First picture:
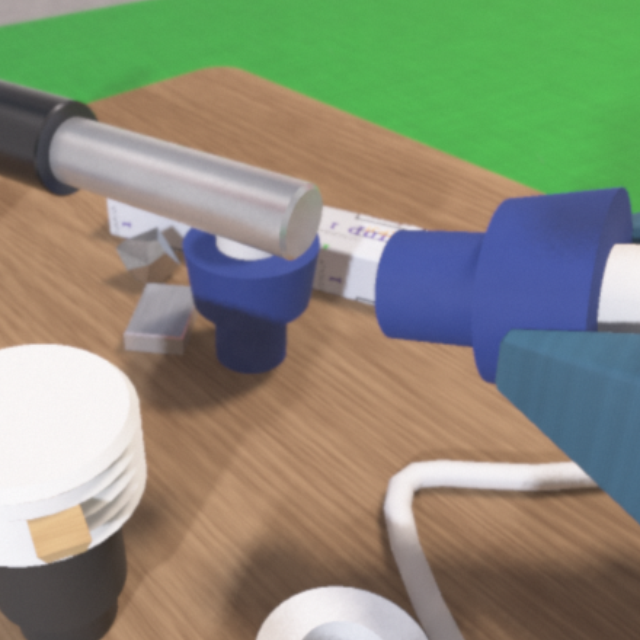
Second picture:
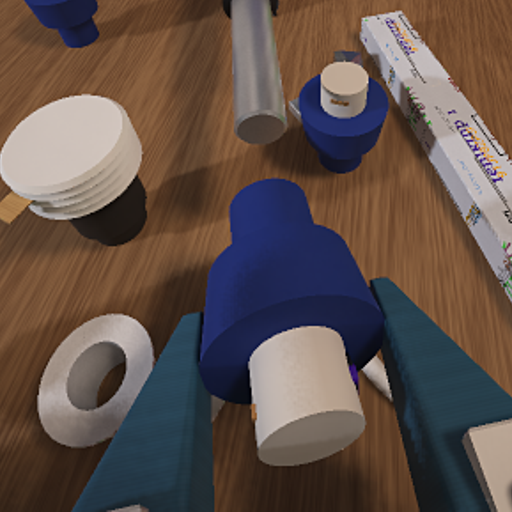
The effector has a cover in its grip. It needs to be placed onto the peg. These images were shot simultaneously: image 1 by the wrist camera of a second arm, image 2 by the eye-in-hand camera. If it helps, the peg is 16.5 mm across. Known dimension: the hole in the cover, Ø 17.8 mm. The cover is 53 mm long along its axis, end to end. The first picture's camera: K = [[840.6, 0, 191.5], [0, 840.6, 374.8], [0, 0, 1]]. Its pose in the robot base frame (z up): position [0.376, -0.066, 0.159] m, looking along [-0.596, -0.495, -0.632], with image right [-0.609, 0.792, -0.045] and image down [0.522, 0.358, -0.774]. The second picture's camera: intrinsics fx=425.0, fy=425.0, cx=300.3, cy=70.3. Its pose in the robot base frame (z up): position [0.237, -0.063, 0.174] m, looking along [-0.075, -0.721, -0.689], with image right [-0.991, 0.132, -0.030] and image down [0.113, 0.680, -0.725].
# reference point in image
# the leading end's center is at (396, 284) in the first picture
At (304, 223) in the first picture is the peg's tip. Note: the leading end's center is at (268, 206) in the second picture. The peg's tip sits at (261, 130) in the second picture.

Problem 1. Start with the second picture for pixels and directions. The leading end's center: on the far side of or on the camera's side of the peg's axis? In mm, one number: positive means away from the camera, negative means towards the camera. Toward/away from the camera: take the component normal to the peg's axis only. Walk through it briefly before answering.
The second picture: leading end at (268, 206), peg at (261, 130)
The first picture: leading end at (396, 284), peg at (304, 223)
Let g be the gap along the axis, d the offset away from the second picture's camera, and s the offset to the right in the second picture
s ≈ 0.2 mm
In the second picture it looks 21.4 mm out along the axis: 0.78 g + 0.63 d = 21.4
In the first picture it looks 6.0 mm across the axis (down is positive): 0.86 d - 0.51 s = 6.0
Solving: g = 21.7 mm, d = 7.1 mm
Answer: 7.1
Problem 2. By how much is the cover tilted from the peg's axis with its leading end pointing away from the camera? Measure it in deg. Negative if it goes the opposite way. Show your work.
If it were straight, the cover would be seen about 61° from end-on
It's seen about 48° from end-on
Its back end leans 61 - 48 = 13° towards the camera, so its leading end points away from the camera
Answer: 13
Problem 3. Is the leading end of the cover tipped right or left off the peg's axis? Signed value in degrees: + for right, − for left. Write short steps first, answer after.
Leading end at (268, 206)
50 mm back along its center line: (308, 418)
If it were straight, that would be at (288, 441)
The difference has a component of 21.7 px right
At about 5.38 px/mm, that's 21.7 / 5.38 = 4.0 mm
Its back end leans asin(4.0 / 50) = 5° that way, so its leading end points left
Answer: -5
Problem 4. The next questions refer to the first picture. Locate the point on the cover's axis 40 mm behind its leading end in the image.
(615, 300)
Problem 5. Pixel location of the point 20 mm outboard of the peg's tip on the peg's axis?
(392, 250)
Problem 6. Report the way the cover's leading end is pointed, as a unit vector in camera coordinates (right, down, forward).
[-0.81, -0.13, 0.57]
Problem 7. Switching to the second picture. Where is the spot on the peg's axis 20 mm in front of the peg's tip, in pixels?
(265, 187)
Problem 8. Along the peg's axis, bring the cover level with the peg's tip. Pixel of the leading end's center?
(263, 144)
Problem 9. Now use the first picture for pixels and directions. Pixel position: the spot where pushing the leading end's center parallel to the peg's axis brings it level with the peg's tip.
(303, 253)
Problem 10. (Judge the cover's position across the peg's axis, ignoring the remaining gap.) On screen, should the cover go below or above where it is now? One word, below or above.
above
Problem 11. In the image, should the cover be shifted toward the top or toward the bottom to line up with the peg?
Toward the top
